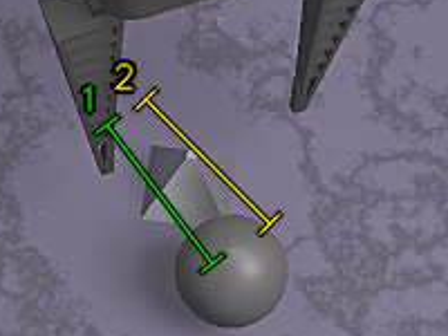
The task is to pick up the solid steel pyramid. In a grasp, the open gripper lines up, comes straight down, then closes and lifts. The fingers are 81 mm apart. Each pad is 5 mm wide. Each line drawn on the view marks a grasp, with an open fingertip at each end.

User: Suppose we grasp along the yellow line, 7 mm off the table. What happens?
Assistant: It slips out of the fingers as they lift.
